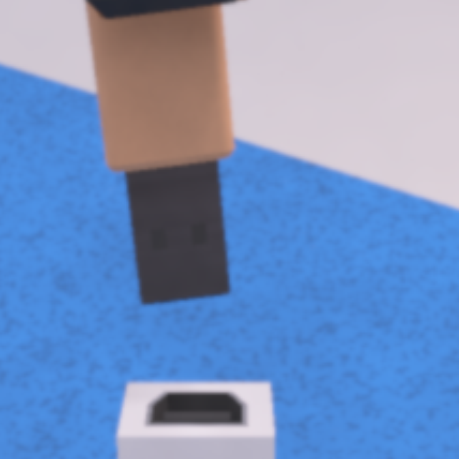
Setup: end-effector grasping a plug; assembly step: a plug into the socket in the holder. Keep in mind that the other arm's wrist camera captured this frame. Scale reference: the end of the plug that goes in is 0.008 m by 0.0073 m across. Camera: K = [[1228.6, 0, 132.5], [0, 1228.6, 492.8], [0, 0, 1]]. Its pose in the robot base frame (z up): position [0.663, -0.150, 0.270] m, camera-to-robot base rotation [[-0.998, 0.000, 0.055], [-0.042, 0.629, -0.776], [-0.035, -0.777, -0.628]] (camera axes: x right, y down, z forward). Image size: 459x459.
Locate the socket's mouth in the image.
(197, 408)
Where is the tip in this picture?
(183, 290)
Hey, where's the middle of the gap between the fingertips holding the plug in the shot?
(177, 5)
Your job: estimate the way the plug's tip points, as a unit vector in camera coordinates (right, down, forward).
[0.12, 0.91, 0.39]
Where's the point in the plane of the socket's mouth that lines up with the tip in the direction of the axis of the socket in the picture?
(184, 410)
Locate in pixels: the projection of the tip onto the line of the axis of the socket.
(197, 288)
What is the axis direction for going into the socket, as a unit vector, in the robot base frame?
[0.00, 0.23, -0.97]
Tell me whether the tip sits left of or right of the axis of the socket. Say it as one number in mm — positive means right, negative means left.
-1.2
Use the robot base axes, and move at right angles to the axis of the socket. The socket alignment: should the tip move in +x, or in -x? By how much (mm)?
-x, 1.2 mm
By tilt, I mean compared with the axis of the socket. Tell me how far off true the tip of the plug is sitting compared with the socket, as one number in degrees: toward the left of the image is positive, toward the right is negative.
-6°
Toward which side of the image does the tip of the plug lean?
Right
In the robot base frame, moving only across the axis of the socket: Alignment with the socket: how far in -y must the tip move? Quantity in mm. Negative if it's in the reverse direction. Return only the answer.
0.6
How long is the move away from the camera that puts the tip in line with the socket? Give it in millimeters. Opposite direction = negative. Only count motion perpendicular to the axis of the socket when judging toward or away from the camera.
0.6
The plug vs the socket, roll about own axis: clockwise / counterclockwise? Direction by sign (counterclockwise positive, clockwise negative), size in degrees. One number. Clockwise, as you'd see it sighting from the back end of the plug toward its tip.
5
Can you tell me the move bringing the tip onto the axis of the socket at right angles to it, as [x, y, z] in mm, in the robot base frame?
[-1.2, -0.6, -0.1]
